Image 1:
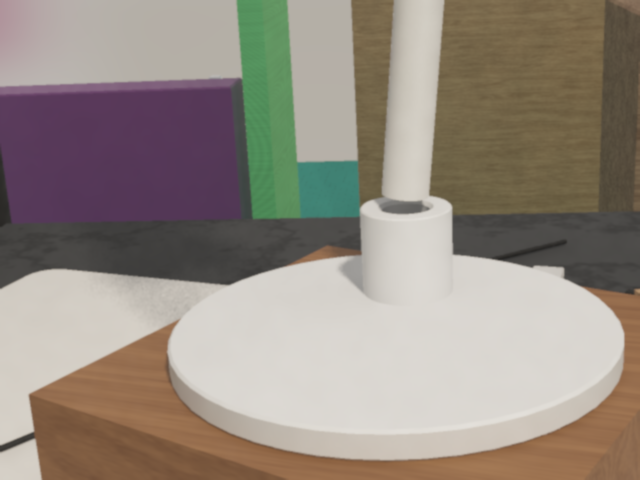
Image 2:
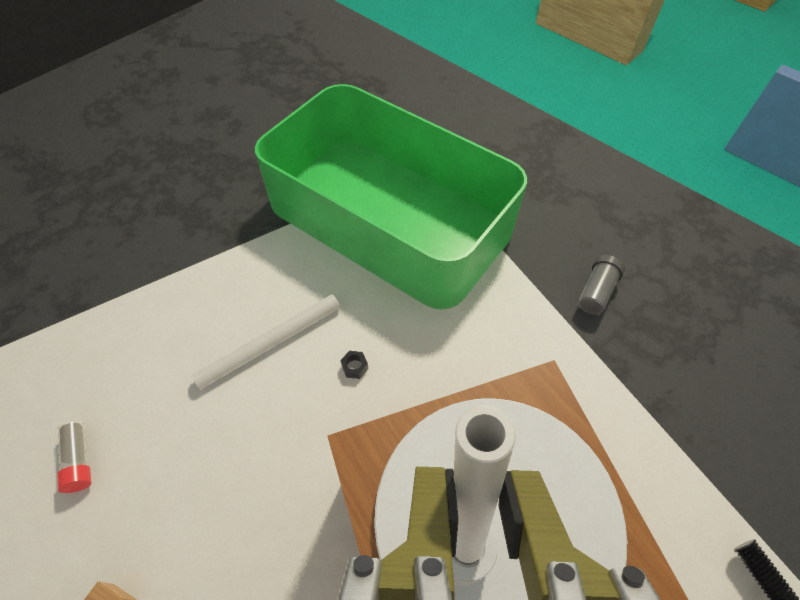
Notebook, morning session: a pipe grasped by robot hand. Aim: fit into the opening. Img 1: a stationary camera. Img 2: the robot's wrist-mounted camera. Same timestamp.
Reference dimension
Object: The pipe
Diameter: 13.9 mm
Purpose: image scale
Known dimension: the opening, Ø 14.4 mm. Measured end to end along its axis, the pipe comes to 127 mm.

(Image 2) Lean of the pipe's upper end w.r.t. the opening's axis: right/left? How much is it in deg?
left, 4°
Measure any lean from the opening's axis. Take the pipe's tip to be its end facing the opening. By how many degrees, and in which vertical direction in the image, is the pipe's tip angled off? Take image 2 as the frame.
3° down
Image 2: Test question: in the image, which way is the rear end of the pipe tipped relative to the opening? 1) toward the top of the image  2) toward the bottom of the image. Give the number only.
1
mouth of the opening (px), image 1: [405, 206]
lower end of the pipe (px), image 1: [405, 194]
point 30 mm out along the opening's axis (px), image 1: [402, 106]
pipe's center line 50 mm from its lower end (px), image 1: [417, 22]
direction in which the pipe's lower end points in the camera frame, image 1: [-0.04, 0.95, 0.30]
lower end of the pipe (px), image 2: [467, 545]
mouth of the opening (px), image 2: [466, 546]
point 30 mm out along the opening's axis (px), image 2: [475, 535]
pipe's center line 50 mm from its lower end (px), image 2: [472, 516]
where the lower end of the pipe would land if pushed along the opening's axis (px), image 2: [466, 546]
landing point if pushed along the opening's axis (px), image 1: [405, 206]
